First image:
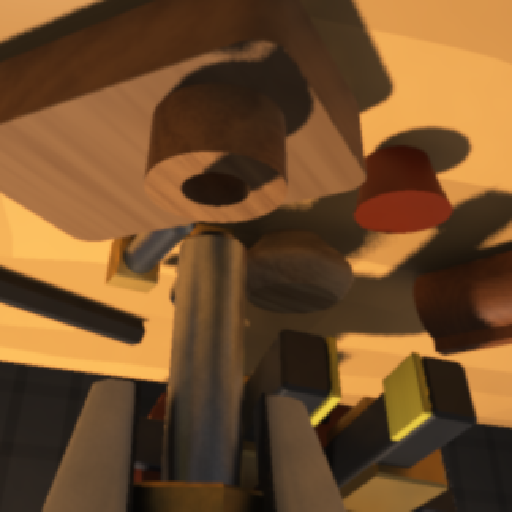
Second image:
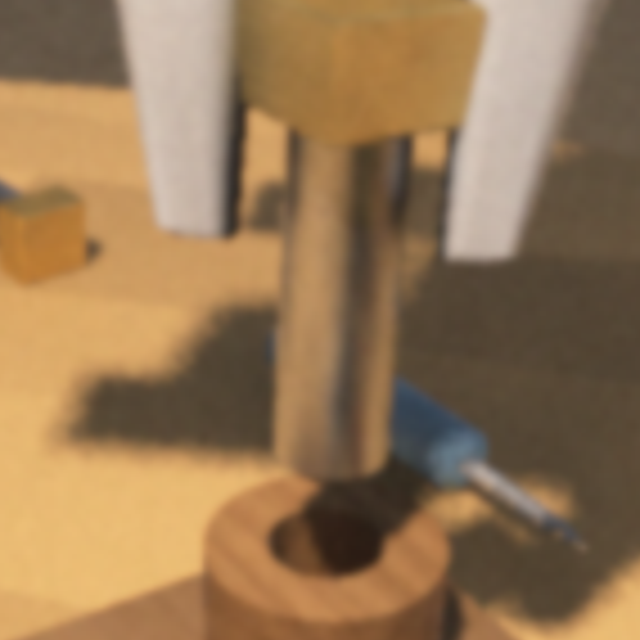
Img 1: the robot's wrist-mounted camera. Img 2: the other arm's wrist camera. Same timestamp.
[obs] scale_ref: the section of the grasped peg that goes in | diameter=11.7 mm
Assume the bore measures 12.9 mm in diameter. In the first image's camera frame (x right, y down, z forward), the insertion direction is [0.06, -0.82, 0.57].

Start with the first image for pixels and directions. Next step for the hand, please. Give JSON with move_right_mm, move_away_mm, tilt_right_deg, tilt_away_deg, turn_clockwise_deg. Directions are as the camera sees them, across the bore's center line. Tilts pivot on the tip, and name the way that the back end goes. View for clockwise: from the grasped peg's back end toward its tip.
{"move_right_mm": 0.0, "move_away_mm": 0.1, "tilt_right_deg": 0, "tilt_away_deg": 0, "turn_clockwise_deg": 0}
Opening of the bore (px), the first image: (215, 190)
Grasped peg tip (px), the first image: (213, 240)
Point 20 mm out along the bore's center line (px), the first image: (210, 294)
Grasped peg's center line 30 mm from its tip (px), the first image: (204, 425)
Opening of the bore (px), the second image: (326, 542)
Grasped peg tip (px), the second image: (330, 463)
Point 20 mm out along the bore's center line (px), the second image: (335, 381)
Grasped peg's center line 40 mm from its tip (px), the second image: (353, 92)
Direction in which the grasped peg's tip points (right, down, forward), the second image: [-0.07, 0.77, 0.64]
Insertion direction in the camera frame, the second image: [-0.08, 0.77, 0.63]
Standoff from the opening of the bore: 10.1 mm
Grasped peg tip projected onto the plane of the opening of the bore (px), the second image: (326, 541)
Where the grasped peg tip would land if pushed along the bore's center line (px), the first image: (215, 190)
